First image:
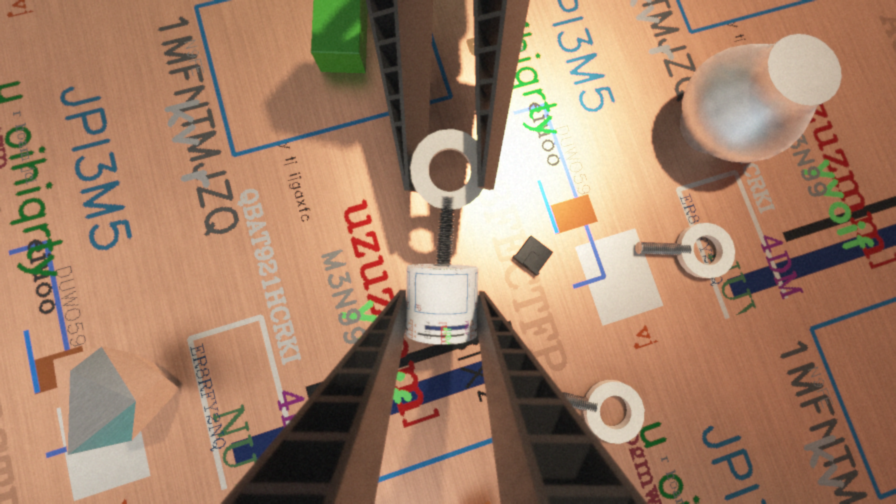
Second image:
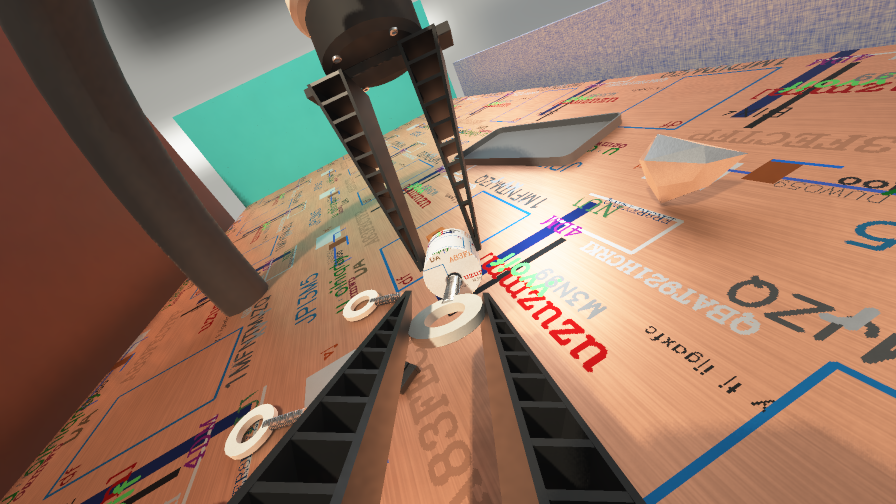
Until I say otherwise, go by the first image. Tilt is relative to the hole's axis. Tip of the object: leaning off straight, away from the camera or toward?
Away
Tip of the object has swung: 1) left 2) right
1
